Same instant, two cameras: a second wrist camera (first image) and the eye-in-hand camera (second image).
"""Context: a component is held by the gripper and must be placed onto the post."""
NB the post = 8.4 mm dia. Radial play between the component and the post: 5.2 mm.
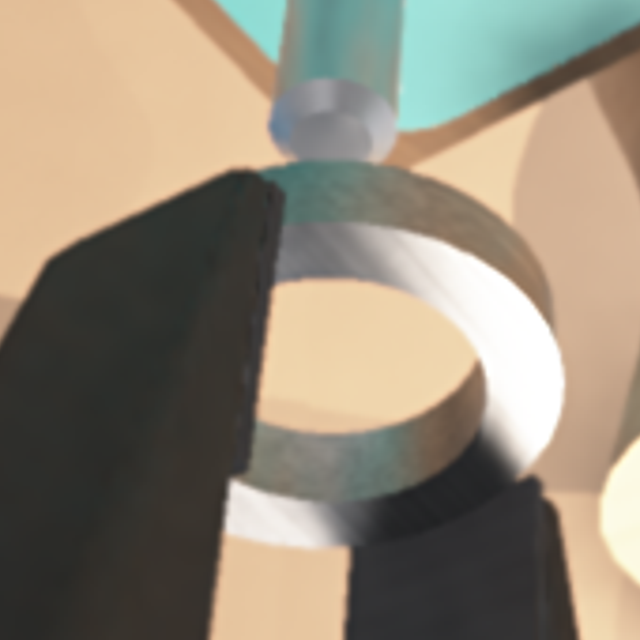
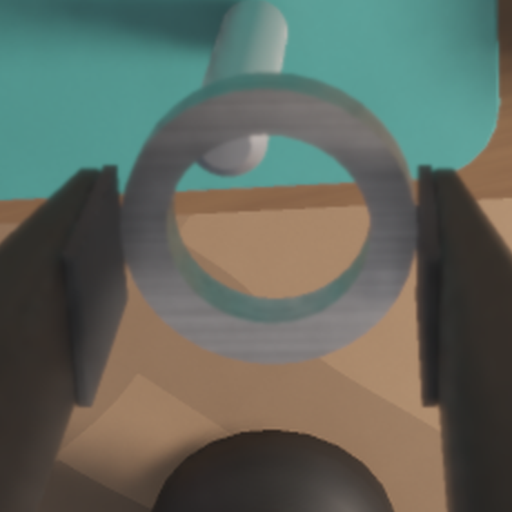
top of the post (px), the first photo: x=331, y=143
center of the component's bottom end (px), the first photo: x=333, y=327
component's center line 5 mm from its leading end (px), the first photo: x=330, y=387
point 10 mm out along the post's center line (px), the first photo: x=319, y=251
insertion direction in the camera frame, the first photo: [-0.06, -0.59, 0.80]
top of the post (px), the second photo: x=225, y=144
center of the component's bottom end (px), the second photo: x=272, y=209
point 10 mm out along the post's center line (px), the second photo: x=215, y=182
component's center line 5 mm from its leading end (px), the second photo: x=269, y=229
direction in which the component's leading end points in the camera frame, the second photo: [0.00, -0.38, 0.92]
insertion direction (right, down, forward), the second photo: [0.00, -0.42, 0.91]
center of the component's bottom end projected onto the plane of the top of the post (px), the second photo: x=279, y=168
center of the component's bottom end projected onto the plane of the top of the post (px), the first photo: x=344, y=211
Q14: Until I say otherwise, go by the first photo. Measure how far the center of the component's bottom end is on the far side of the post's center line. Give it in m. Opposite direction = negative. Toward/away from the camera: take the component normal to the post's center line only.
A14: 0.0059
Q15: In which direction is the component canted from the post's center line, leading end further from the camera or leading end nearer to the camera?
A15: further
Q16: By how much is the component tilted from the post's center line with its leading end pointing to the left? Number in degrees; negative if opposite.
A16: 2
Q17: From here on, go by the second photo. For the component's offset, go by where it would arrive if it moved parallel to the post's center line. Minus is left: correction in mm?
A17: -5.9 mm
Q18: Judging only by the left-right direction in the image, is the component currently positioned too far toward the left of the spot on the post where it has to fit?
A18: No
